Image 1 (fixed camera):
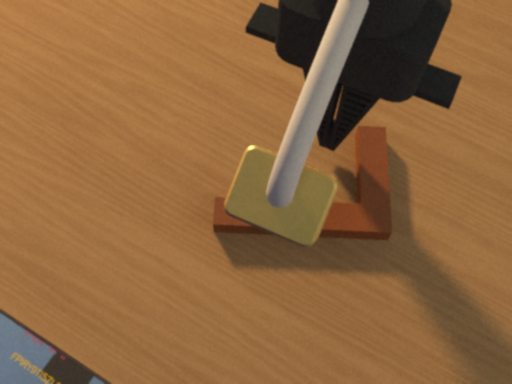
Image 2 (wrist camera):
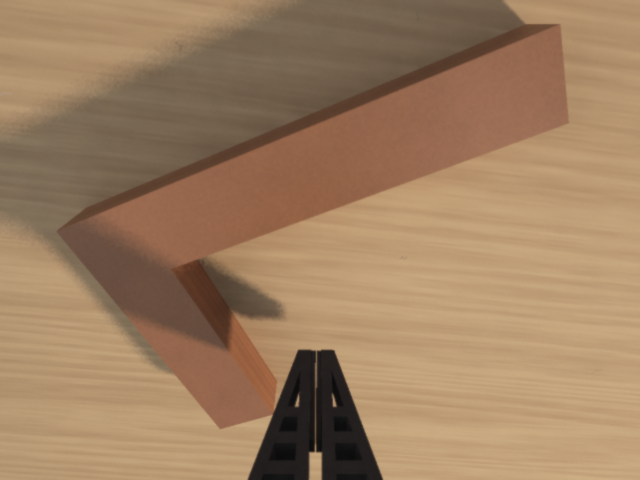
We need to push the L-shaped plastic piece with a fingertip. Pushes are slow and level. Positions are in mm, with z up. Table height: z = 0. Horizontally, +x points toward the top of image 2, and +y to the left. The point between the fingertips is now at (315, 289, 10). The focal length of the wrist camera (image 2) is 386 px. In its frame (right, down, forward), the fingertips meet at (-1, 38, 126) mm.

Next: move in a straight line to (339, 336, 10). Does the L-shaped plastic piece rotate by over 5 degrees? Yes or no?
Yes
